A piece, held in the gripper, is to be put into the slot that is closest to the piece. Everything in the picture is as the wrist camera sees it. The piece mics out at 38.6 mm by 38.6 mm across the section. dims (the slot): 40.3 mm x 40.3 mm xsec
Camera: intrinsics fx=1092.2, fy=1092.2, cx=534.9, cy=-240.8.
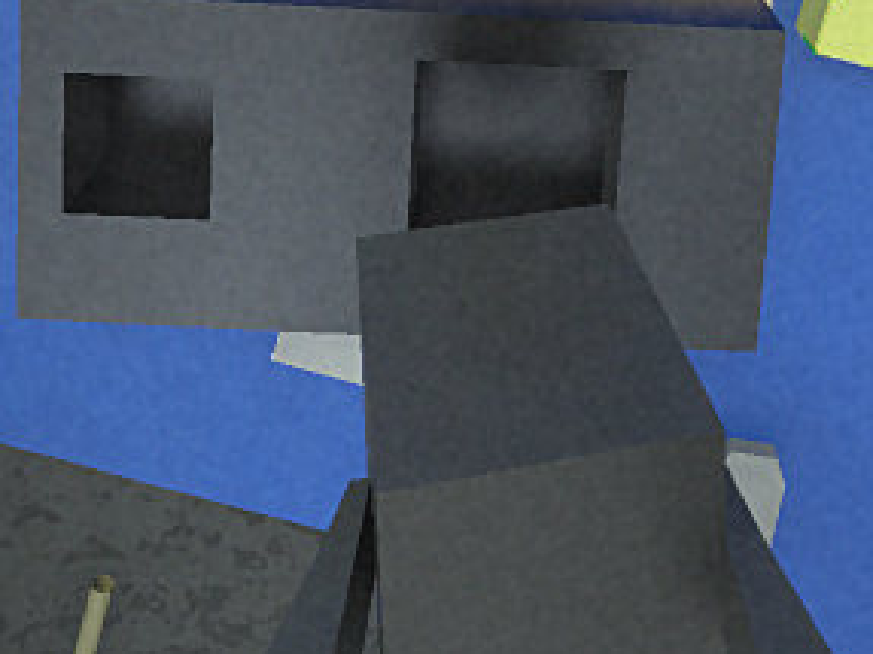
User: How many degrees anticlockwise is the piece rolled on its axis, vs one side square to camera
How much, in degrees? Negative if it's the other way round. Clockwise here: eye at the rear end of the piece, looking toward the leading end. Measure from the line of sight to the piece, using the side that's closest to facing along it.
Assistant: -11
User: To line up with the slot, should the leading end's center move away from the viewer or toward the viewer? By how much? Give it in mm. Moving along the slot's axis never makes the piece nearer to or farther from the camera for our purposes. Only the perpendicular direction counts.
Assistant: toward, 5.3 mm
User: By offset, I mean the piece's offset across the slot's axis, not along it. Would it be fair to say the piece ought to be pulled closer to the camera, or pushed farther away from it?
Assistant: pulled
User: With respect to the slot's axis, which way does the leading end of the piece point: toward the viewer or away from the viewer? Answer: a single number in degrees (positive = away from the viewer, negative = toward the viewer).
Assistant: -1
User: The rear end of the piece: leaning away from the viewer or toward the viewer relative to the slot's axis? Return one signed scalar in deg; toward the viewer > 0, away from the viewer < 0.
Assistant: -1
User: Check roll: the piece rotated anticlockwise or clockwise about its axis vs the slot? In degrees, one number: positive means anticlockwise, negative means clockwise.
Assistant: 5
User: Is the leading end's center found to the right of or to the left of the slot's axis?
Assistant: left
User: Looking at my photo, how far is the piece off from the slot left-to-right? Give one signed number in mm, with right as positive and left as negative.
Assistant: -4.1 mm
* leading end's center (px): (488, 337)
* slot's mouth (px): (515, 165)
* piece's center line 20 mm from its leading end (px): (513, 432)
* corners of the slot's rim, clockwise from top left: (415, 59), (626, 70), (611, 268), (405, 259)
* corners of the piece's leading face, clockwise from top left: (355, 237), (609, 203), (612, 429), (367, 473)
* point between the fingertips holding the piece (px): (540, 517)
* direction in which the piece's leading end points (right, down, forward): [-0.20, -0.13, 0.97]
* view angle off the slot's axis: 27°
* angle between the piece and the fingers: 13°
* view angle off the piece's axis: 37°
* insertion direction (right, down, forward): [-0.02, -0.11, 0.99]
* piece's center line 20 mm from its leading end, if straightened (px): (486, 432)
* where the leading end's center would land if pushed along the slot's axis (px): (493, 191)
